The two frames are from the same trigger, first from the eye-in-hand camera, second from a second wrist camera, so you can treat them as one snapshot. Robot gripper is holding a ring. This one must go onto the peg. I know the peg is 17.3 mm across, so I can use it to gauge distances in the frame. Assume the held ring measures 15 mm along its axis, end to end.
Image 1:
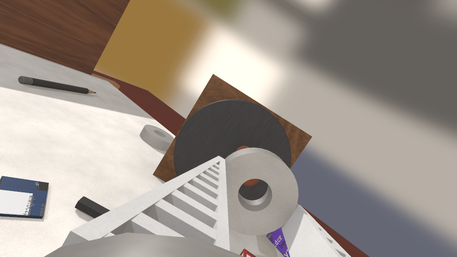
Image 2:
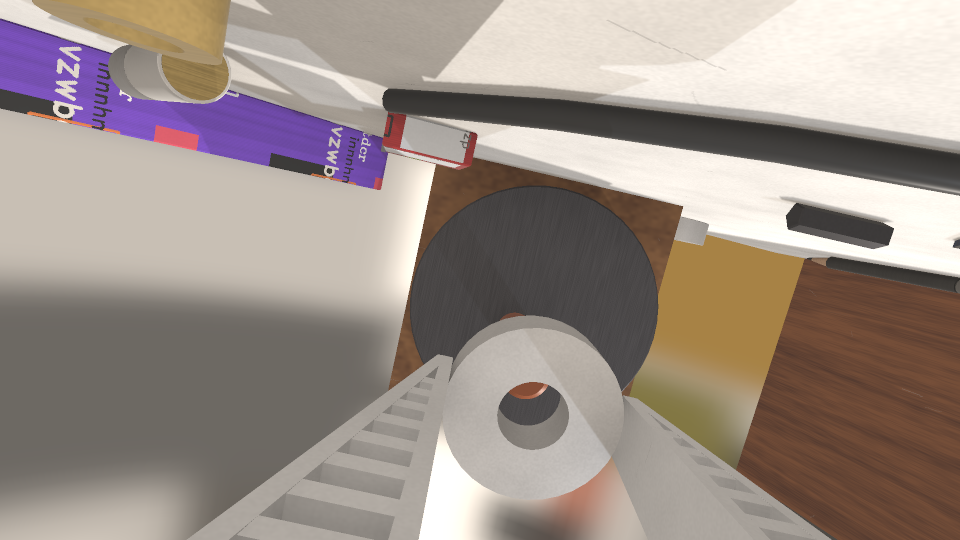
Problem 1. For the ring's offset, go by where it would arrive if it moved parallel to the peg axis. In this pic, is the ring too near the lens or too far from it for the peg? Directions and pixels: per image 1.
Too far
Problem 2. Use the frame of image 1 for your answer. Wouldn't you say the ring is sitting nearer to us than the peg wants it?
No
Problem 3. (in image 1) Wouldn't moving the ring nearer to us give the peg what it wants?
Yes
